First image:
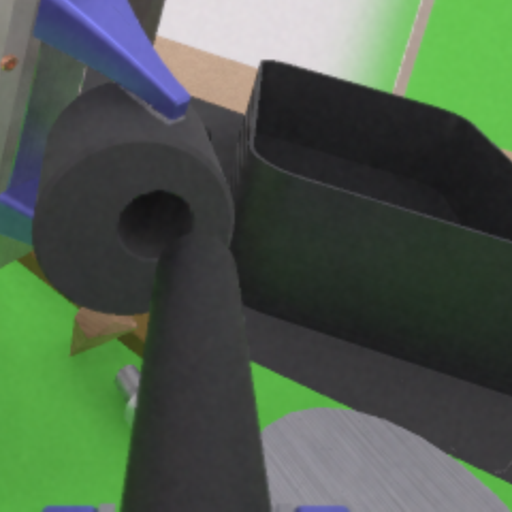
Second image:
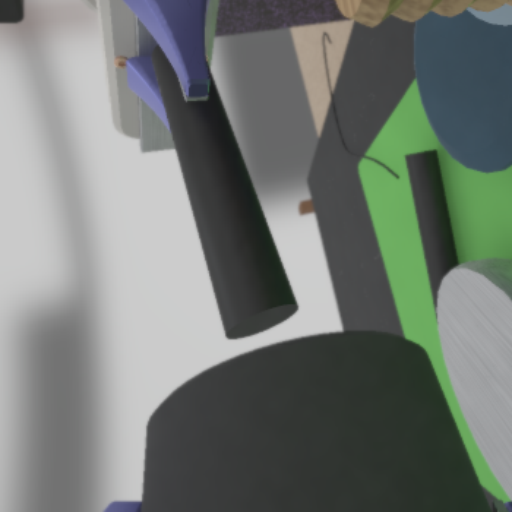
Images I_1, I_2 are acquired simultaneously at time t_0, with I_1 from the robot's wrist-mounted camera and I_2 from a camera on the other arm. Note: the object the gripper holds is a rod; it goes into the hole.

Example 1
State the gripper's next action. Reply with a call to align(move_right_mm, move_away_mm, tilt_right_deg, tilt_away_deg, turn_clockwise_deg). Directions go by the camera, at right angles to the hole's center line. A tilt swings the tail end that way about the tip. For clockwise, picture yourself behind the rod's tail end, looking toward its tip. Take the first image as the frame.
align(-6.5, -0.4, 7, 14, 0)
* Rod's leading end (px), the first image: (196, 274)
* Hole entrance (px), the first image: (156, 226)
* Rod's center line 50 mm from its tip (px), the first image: (195, 460)
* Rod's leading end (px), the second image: (263, 322)
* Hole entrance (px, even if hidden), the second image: (286, 405)
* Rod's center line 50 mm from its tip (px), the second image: (208, 150)
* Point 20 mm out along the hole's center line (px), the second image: (271, 303)
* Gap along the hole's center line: 19.1 mm
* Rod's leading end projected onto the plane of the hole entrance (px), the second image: (276, 418)
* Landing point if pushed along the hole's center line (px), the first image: (183, 220)
